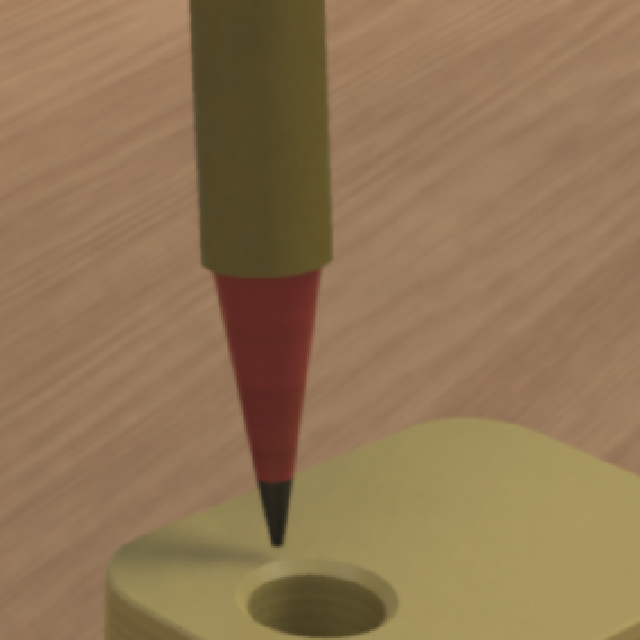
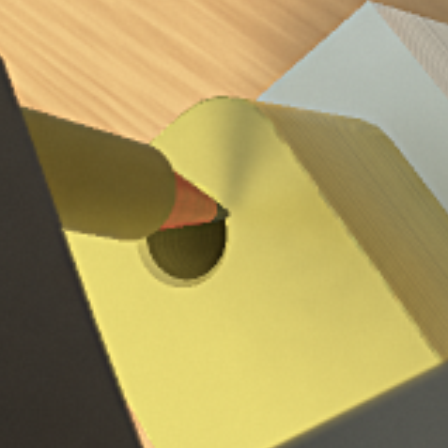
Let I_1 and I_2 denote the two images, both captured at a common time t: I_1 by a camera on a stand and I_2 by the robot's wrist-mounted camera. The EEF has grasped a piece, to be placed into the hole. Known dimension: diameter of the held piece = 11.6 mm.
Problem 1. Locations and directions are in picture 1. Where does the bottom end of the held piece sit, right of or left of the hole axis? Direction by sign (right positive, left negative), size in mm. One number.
-3.8
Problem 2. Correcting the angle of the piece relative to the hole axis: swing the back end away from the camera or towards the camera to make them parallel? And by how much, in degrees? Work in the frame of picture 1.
Towards, 6.0°
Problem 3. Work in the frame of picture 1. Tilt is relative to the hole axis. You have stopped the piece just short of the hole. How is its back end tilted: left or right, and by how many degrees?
Left, 4.9°
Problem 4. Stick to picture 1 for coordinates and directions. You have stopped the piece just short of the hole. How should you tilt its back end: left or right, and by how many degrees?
Right, 4.9°
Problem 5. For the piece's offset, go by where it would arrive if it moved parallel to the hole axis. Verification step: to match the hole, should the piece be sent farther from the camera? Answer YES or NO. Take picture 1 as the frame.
NO
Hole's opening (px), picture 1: x=316, y=597
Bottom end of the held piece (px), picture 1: x=277, y=545
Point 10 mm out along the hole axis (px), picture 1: x=323, y=496
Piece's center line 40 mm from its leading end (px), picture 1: x=261, y=111
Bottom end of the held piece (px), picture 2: x=226, y=214
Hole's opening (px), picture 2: x=181, y=233
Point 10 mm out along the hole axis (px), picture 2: x=139, y=231
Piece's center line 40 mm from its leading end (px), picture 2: x=73, y=177
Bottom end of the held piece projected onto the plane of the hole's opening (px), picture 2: x=231, y=214
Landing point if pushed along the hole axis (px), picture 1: x=276, y=558
